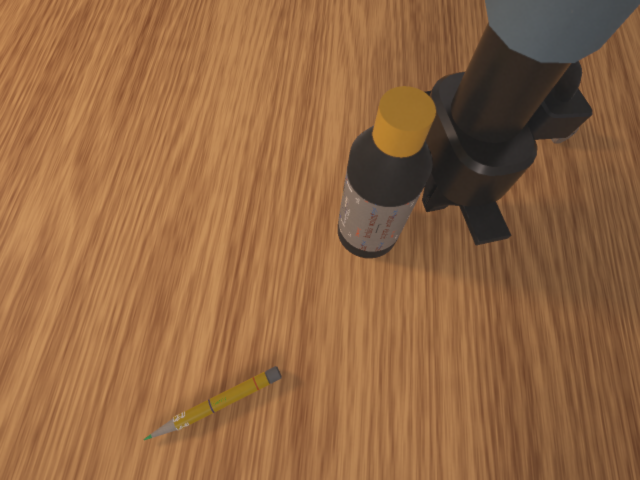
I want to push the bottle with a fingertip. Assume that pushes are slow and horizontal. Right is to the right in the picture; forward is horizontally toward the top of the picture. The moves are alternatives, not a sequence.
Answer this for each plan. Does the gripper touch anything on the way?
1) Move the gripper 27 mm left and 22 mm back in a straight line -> Yes.
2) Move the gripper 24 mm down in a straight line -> Yes.
